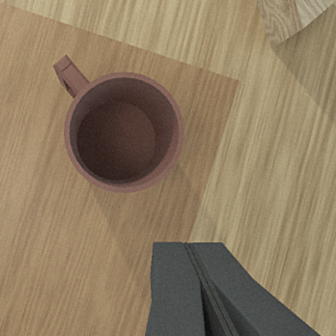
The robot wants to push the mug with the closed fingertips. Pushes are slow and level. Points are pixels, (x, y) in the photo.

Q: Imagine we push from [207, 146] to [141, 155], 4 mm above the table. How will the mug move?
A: It slides, and turns clockwise by about 30° (seen from above).
